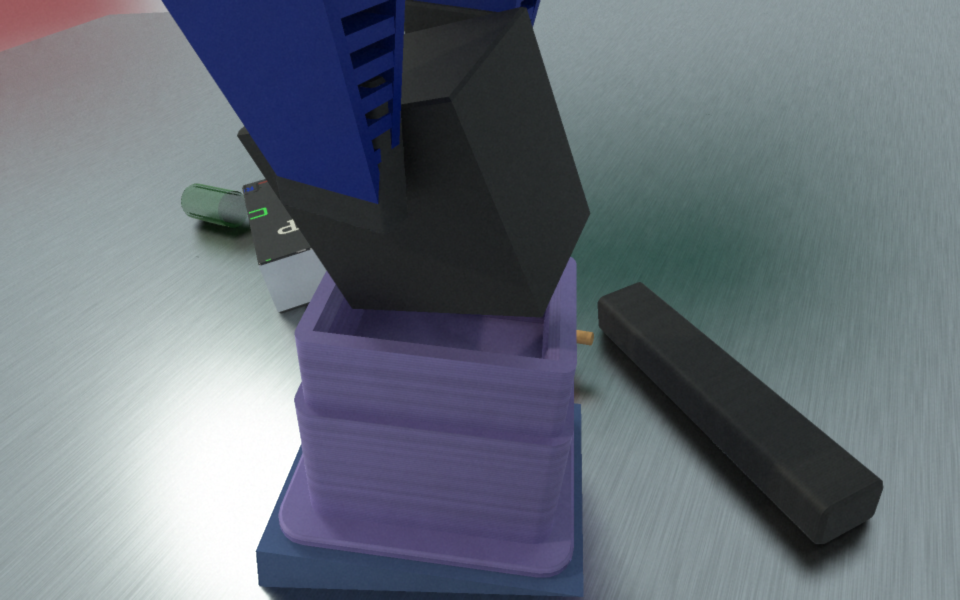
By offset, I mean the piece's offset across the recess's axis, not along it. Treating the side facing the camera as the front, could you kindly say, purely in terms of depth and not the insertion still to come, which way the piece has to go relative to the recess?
Toward the back
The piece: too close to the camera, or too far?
Too close
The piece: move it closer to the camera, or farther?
Farther
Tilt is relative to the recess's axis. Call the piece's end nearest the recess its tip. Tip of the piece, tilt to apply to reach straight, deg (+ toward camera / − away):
3°
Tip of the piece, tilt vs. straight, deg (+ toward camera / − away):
-3°
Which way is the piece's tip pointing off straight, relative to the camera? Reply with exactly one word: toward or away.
away
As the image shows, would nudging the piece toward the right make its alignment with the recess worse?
Yes
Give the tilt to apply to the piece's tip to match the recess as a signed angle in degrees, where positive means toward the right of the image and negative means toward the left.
-24°
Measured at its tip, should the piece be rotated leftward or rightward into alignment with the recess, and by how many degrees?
Leftward, 24°
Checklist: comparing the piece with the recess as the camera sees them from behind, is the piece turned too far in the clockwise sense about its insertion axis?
Yes
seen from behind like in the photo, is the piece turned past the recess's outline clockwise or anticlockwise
clockwise
